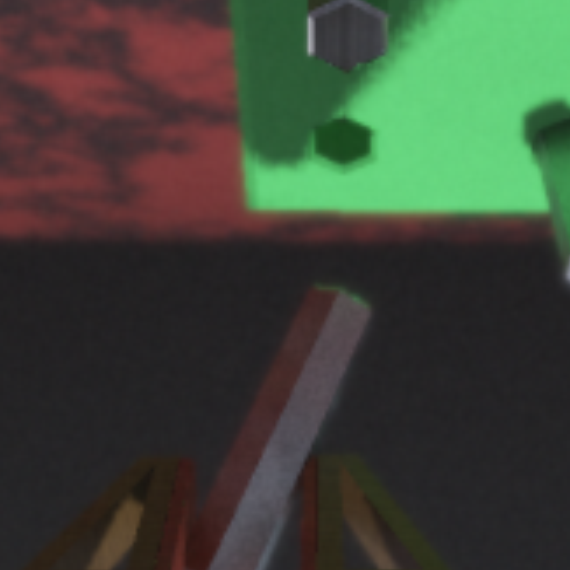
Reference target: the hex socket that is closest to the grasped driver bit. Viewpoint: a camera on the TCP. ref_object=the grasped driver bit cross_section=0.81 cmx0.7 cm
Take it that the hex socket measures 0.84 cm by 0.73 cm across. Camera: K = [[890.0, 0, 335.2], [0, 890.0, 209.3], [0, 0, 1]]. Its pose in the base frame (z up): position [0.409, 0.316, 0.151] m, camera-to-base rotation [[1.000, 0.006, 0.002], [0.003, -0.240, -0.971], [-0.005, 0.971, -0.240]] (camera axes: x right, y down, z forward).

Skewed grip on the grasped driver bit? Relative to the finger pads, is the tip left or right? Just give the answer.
right
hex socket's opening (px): [343, 145]
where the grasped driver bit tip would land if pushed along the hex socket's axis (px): [343, 145]
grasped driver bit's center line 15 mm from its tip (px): [283, 430]
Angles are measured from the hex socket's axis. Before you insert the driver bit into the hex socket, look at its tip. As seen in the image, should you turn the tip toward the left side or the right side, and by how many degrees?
The left side, 24 degrees
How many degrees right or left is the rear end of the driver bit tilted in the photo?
24° left.
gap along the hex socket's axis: 26 mm
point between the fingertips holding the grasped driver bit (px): [250, 480]
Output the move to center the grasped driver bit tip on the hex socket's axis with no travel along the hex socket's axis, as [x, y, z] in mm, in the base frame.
[0.0, 0.0, 0.0]
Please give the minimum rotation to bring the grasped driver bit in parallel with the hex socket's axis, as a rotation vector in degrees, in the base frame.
[-17, 20, -13]
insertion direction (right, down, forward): [0.00, -0.70, 0.72]
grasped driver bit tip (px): [343, 302]
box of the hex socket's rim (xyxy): [314, 121, 371, 168]
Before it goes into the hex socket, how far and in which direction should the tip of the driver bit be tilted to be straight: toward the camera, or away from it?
18° away from the camera
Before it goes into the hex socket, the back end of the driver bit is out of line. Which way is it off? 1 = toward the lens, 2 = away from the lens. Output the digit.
2
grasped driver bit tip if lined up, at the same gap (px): [343, 301]
